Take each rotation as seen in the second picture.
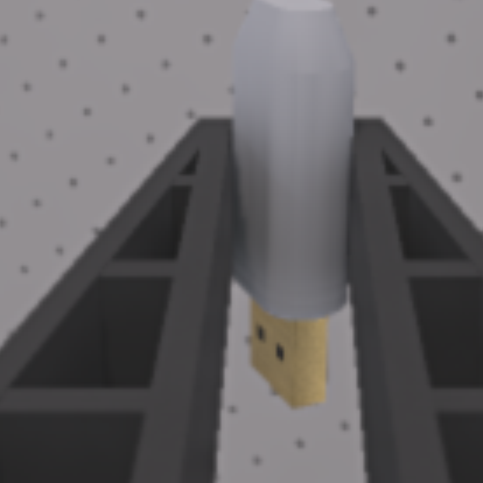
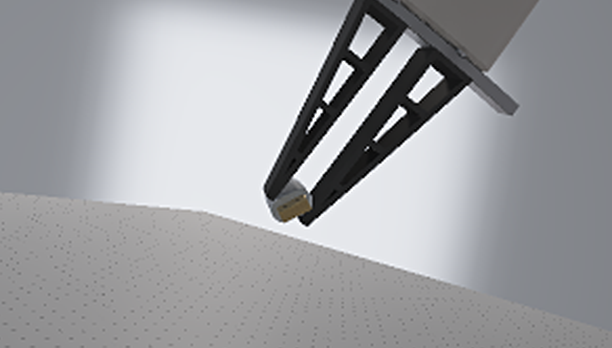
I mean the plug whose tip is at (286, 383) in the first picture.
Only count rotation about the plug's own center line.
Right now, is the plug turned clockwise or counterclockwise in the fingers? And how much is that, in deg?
Clockwise, 26°
